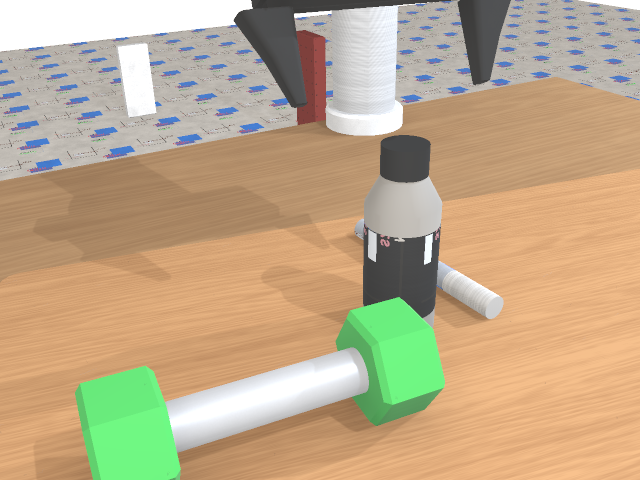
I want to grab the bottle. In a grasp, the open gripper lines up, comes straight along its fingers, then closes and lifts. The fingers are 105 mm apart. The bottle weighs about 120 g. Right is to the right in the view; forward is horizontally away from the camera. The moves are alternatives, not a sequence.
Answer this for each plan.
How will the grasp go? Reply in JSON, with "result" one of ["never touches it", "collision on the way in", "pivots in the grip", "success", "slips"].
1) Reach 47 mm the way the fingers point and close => {"result": "success"}
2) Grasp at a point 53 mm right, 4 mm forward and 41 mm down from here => {"result": "collision on the way in"}
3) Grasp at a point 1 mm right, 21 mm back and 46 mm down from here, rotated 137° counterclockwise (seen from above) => {"result": "slips"}
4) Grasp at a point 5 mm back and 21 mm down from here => {"result": "never touches it"}
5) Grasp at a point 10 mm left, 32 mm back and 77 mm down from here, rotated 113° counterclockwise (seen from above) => {"result": "never touches it"}
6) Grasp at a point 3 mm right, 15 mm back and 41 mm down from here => {"result": "success"}
